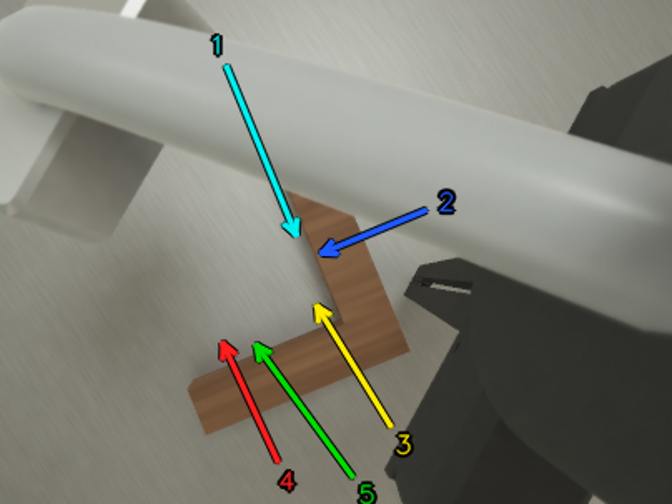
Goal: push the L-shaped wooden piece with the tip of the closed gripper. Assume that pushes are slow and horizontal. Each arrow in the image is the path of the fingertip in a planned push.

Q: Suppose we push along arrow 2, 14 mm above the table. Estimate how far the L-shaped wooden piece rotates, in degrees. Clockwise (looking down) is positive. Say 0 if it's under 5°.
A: -12
